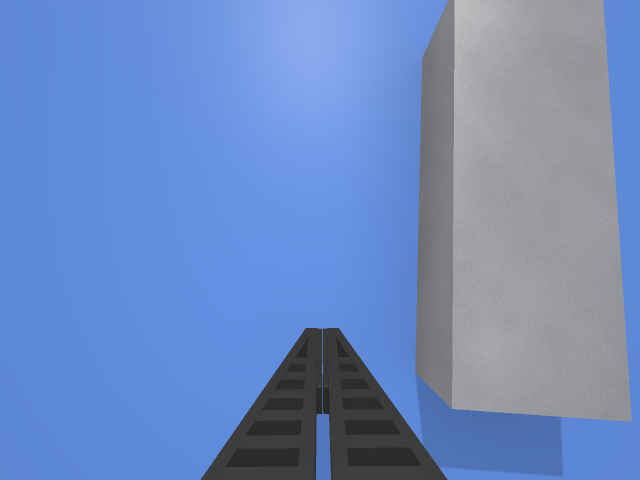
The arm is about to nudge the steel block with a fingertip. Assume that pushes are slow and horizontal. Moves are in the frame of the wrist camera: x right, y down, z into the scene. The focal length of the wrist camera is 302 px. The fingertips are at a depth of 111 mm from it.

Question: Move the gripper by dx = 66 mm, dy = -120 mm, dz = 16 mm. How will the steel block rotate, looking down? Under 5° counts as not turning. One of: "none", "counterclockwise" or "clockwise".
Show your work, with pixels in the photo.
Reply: The push goes from [322, 339] to [479, 41].
In the photo, it goes mostly up.
The center of mass is at [502, 196]. Projected to the push's height, it's at [506, 194].
The push's line passes left of the center of mass.
Pushing up, left of the center of mass, turns it clockwise.
Answer: clockwise

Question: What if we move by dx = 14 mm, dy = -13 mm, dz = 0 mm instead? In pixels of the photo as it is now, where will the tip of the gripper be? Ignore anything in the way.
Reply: [360, 305]

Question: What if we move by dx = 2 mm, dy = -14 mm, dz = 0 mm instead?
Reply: [328, 301]

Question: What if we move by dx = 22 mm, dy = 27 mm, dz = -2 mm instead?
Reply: [383, 416]

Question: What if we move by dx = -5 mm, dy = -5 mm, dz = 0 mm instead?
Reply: [309, 324]
